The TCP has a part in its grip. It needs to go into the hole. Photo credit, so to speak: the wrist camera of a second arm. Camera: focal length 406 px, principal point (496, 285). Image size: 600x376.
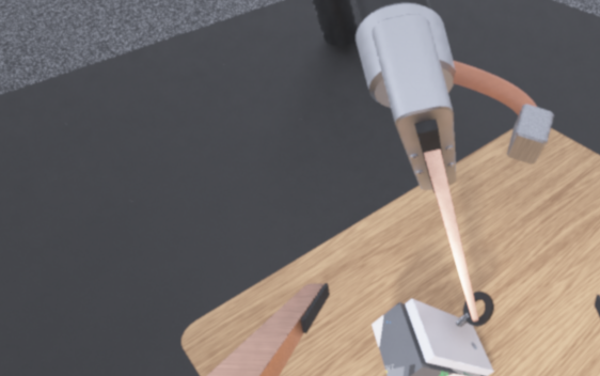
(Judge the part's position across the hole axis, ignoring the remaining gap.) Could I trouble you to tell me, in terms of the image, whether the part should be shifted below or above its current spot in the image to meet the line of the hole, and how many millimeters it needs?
Below, 19 mm

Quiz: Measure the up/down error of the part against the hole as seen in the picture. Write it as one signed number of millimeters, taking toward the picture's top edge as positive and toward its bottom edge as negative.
+19 mm
